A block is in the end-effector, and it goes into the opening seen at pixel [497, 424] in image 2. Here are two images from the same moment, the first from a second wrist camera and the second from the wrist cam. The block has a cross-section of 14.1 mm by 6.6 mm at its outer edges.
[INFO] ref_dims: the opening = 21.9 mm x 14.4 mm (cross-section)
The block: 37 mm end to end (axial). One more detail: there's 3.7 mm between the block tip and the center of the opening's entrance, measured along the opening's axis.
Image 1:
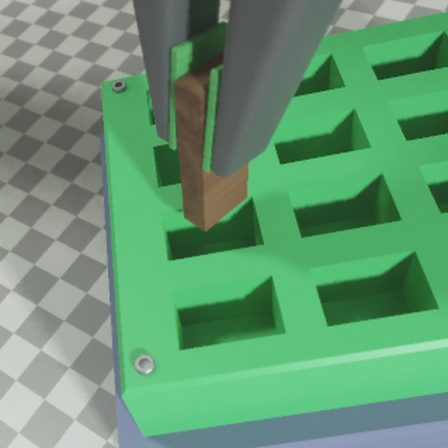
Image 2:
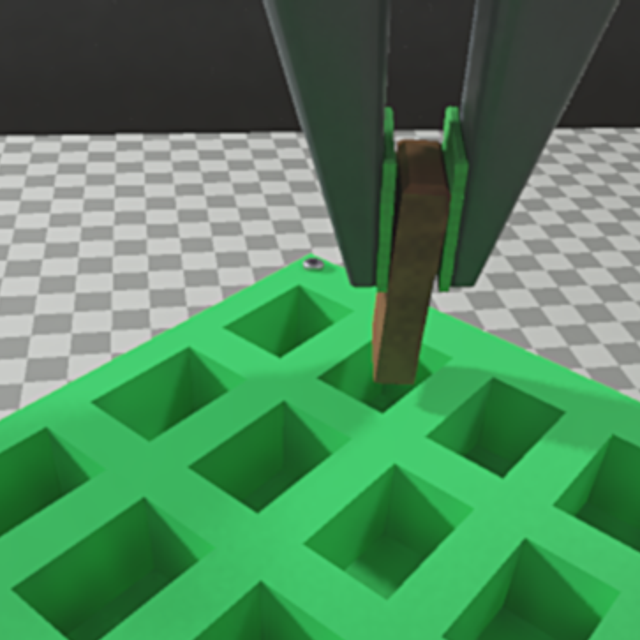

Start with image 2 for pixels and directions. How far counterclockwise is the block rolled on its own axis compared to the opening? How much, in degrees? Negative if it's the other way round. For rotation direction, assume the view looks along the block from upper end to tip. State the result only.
39.1
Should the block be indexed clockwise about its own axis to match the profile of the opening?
yes
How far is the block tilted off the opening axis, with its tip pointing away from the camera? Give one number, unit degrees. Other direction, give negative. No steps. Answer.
6.6
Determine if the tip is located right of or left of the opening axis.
left
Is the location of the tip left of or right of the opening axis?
left
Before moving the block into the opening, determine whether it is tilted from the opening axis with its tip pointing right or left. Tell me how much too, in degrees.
left, 2.0°
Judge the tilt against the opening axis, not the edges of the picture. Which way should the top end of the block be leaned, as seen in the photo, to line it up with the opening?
Left
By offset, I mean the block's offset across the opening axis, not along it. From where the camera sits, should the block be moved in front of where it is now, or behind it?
in front
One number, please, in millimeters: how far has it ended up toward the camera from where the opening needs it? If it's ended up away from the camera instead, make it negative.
-7.7 mm
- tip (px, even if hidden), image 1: (215, 210)
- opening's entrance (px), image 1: (198, 158)
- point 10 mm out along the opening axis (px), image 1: (193, 129)
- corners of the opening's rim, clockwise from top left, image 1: (152, 146), (236, 130), (246, 171), (158, 187)
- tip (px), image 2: (391, 359)
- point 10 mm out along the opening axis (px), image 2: (510, 375)
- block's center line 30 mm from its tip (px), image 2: (417, 204)
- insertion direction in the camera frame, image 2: [-0.06, 0.75, 0.66]
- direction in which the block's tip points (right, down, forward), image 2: [-0.07, 0.67, 0.74]
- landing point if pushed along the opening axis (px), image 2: (389, 376)
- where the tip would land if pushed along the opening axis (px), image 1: (217, 220)
